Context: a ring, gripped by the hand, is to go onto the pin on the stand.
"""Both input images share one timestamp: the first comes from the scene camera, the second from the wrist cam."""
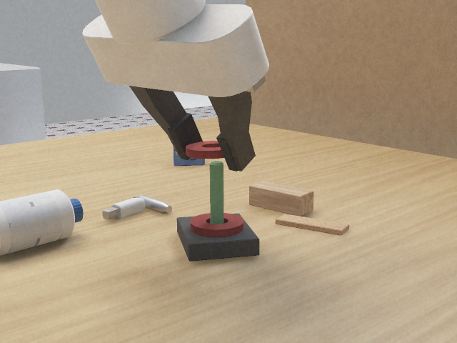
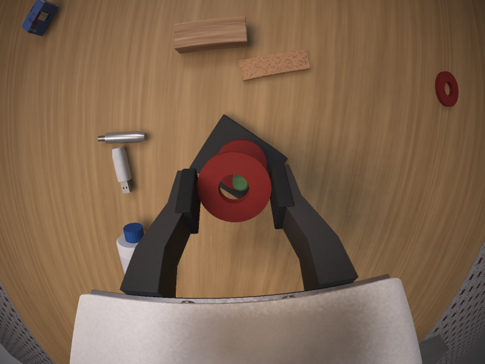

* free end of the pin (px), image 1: [216, 161]
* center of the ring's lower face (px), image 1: [213, 153]
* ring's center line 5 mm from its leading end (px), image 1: [213, 146]
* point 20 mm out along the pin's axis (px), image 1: [216, 135]
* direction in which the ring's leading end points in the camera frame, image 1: [0.05, 0.97, 0.22]
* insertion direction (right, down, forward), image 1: [0.00, 0.97, 0.24]
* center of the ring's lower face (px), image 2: [234, 185]
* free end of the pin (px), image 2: [241, 183]
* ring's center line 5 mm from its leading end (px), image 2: [233, 188]
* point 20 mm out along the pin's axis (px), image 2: [241, 195]
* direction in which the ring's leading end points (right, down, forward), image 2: [0.03, -0.32, 0.95]
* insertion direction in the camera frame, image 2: [-0.01, -0.30, 0.95]
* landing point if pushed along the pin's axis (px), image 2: [234, 182]
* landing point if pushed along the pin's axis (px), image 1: [213, 161]

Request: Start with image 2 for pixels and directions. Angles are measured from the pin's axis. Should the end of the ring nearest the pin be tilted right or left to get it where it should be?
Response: left

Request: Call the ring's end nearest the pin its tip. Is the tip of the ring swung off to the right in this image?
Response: Yes.

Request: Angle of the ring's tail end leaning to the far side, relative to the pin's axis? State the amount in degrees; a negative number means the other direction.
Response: 1

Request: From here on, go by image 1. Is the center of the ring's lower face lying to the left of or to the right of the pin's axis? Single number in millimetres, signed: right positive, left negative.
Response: -2.2

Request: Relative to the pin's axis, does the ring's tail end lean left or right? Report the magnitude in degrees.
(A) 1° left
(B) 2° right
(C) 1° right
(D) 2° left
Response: D

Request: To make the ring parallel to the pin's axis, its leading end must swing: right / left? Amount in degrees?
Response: 2° left
